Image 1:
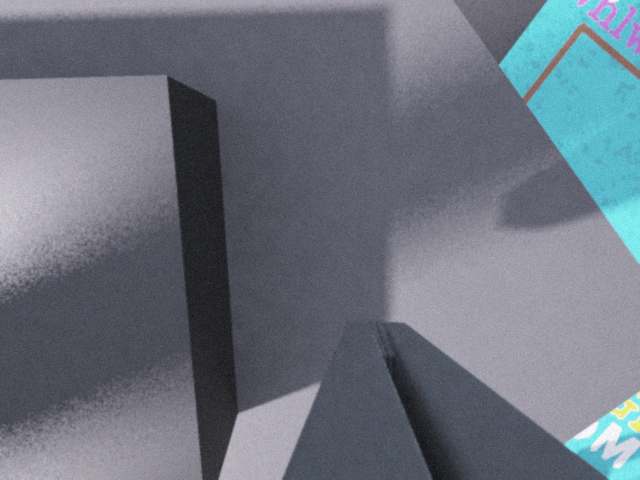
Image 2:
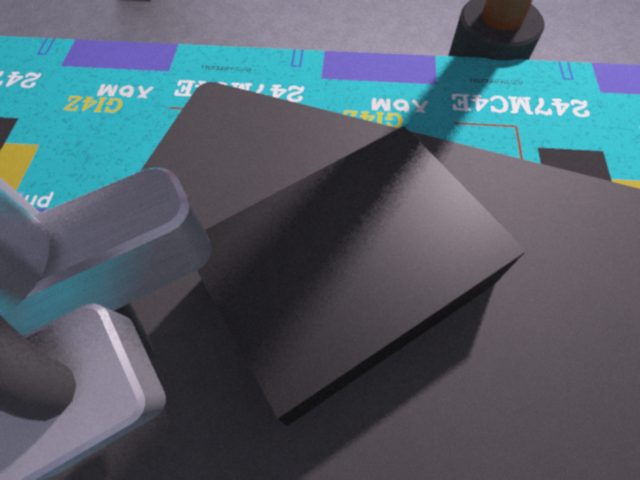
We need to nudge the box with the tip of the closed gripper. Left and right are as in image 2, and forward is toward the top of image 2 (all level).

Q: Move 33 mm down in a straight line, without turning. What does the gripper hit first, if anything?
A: Nothing
